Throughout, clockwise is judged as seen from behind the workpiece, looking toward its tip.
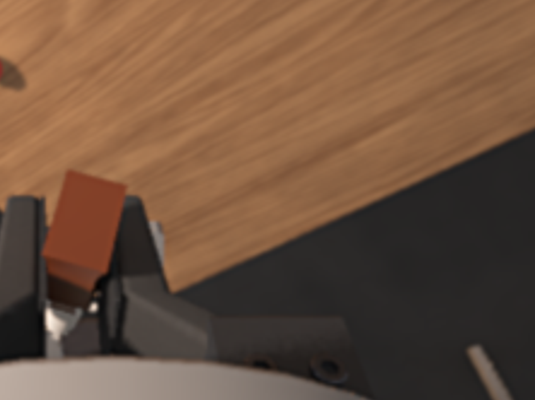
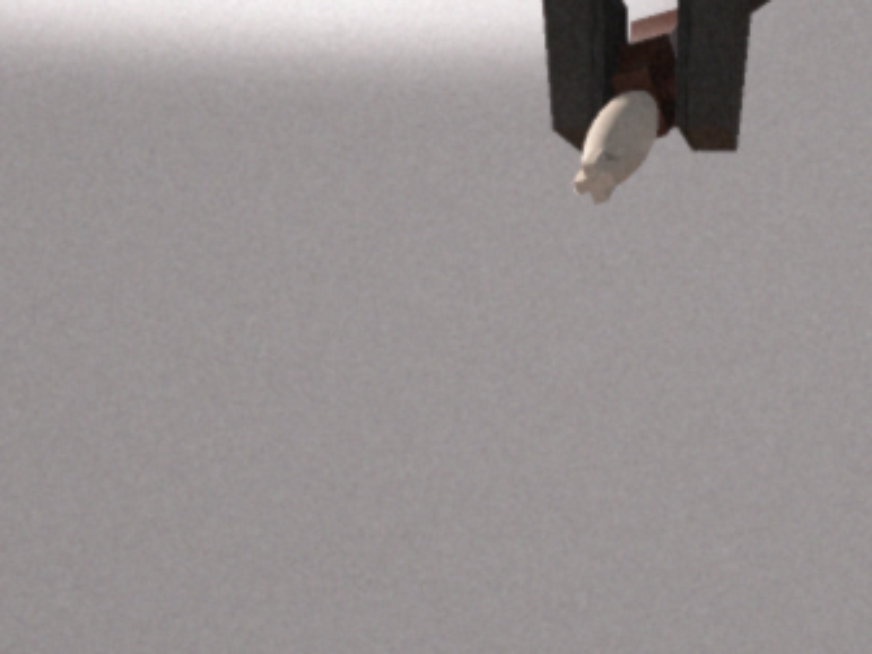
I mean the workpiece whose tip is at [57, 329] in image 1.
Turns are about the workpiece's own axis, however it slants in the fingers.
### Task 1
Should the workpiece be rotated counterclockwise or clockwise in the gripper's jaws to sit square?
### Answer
Counterclockwise
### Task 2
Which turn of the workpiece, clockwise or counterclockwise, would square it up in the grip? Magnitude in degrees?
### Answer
Counterclockwise, 16 deg
